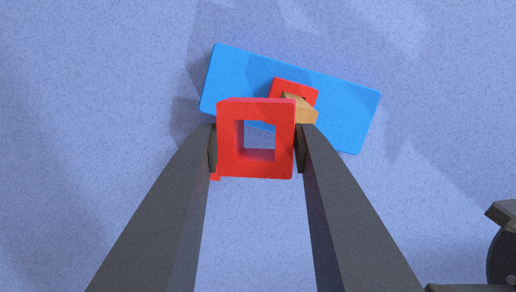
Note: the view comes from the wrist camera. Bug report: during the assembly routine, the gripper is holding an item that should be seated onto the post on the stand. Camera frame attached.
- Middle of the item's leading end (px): (261, 131)
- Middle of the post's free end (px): (300, 122)
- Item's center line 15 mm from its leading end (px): (255, 139)
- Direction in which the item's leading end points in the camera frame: [0.13, -0.21, 0.97]
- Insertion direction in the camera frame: [0.00, -0.25, 0.97]
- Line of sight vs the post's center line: 13°

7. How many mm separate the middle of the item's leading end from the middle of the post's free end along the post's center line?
Can't tell exactly when looking along the axis: roughly 9 to 24 mm. A side view would help.
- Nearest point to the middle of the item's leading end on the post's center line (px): (305, 128)
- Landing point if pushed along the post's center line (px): (261, 124)

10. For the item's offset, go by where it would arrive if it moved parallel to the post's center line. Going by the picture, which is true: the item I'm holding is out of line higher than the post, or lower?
lower

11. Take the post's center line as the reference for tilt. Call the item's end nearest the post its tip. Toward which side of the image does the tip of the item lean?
Right

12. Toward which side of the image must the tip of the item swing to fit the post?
Left

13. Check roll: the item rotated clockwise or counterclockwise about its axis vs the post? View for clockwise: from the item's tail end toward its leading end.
Counterclockwise

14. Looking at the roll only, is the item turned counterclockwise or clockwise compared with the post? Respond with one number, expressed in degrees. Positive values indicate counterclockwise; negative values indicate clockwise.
+16
